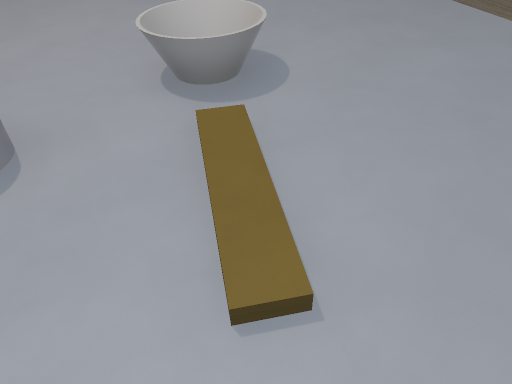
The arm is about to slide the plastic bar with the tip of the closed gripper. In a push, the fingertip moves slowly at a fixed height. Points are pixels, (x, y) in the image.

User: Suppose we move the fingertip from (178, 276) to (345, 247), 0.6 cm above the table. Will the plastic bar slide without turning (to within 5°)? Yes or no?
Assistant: No
